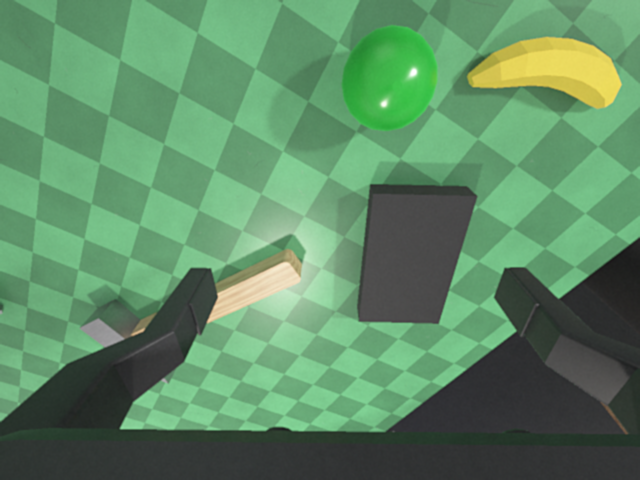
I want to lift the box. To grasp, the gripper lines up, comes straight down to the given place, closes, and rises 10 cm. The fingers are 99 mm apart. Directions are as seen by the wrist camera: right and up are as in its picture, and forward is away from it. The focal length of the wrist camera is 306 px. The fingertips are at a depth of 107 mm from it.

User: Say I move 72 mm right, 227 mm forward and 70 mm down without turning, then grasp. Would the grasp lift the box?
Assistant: No

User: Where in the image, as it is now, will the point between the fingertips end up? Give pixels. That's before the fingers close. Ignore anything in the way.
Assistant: (397, 317)

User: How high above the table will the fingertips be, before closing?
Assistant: 4 mm
